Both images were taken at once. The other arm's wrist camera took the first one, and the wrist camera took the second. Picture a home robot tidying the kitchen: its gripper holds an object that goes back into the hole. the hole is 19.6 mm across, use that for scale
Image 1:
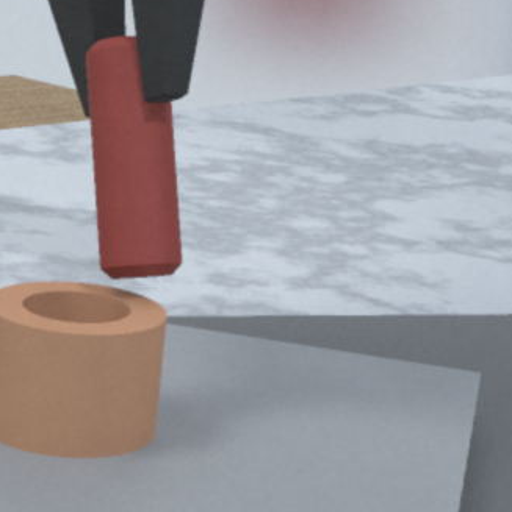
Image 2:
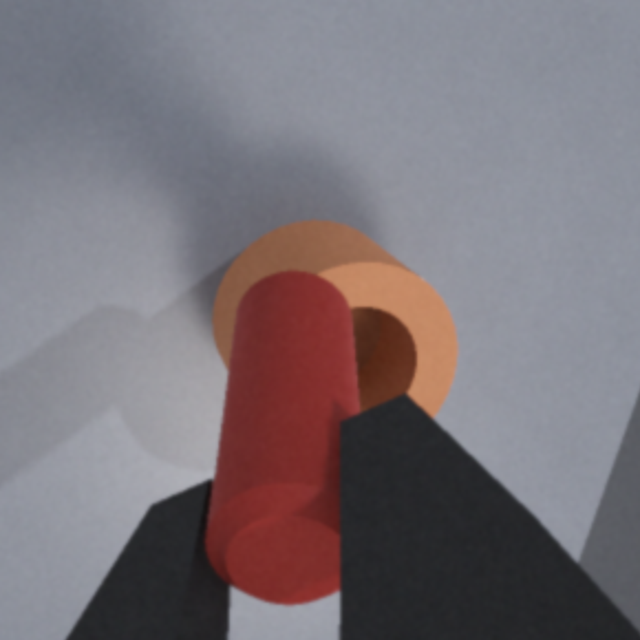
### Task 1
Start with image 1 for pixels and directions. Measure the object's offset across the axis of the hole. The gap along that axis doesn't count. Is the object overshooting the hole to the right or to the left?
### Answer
right

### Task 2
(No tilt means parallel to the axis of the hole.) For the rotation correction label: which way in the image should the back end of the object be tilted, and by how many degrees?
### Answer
Right, 9°

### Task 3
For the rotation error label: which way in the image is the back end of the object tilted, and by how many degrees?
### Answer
Left, 9°

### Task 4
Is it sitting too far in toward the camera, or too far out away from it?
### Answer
Too far out away from it

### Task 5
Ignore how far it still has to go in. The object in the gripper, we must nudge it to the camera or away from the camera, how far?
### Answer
To the camera, 10 mm.

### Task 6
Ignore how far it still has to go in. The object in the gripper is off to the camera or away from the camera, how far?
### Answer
Away from the camera, 10 mm.

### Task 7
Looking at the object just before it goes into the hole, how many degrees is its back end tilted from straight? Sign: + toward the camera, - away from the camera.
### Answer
-17°

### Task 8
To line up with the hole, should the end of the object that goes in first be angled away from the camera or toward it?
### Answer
away

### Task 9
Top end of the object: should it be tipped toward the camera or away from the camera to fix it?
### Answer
toward
